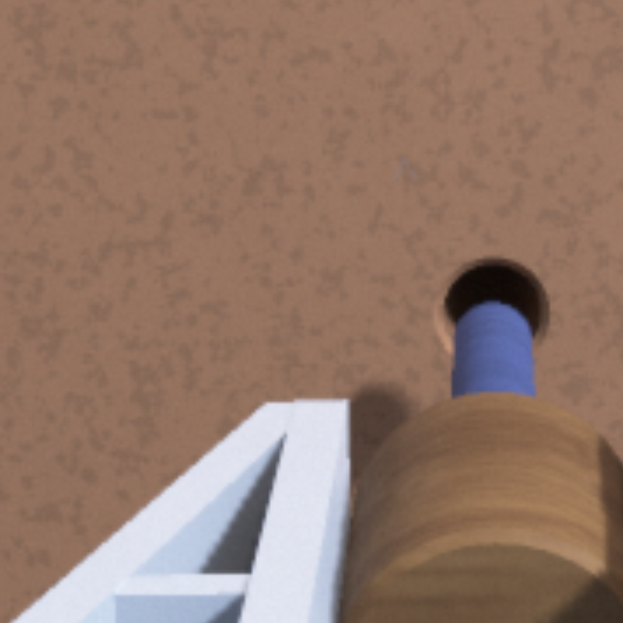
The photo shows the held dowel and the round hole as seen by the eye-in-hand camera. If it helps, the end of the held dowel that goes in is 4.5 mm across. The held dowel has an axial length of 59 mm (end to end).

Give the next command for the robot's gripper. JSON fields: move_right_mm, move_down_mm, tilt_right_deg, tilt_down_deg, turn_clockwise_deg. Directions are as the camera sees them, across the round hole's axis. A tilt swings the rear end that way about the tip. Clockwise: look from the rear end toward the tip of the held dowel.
{"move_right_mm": 0.0, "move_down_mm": 0.0, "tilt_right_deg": 0, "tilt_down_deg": 0, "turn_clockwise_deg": 0}
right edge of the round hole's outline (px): (541, 314)
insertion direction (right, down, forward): [0.01, -0.32, 0.95]
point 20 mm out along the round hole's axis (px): (493, 400)
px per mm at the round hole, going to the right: 16.8
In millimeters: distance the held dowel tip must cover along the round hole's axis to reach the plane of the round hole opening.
Unclear when looking along the axis: about 0 to 13 mm. A side view would help.
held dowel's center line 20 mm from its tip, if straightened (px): (493, 433)
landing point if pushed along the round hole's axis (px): (492, 314)
